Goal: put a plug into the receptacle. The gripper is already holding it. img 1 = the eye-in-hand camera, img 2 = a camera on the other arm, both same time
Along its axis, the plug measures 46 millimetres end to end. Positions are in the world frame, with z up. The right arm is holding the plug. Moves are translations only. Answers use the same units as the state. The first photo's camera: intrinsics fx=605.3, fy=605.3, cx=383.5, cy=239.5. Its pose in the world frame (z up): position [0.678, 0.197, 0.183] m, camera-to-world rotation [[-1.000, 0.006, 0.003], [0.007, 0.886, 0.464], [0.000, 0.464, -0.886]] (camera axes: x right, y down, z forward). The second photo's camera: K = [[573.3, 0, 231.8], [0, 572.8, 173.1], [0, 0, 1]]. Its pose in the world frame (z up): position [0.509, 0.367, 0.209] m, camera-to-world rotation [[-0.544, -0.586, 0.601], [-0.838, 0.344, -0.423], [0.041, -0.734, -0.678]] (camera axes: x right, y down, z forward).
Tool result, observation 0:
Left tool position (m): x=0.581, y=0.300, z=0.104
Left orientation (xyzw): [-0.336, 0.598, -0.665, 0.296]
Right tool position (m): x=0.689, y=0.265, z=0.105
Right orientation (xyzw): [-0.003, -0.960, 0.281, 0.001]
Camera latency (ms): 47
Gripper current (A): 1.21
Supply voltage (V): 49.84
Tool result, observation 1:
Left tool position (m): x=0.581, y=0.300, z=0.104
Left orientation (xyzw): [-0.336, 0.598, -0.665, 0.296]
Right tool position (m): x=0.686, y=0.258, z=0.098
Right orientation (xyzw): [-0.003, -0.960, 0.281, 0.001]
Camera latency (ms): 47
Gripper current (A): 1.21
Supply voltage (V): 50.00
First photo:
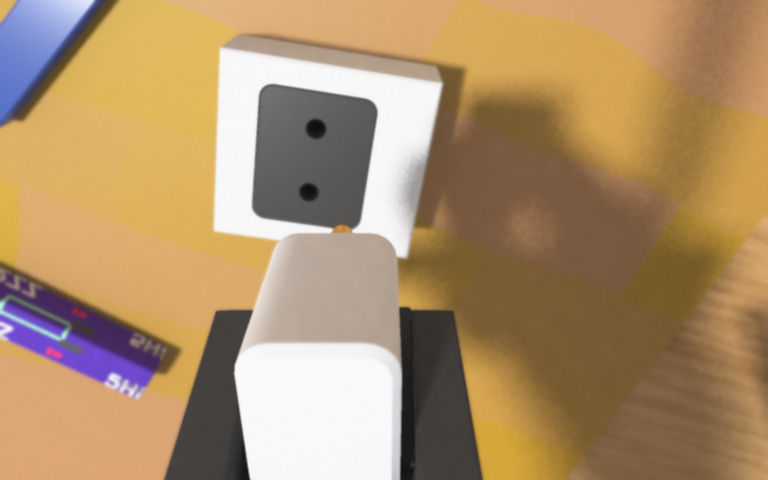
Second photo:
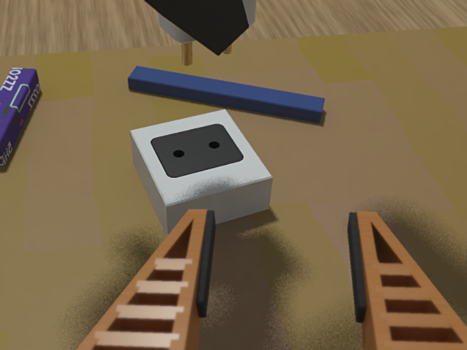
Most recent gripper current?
1.21 A
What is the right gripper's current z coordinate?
0.098
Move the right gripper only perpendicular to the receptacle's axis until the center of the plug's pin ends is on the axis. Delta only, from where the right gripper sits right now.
x=0.012, y=-0.002, z=0.000
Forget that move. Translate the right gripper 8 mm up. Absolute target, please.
x=0.686, y=0.258, z=0.106
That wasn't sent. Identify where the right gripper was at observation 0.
x=0.689, y=0.265, z=0.105
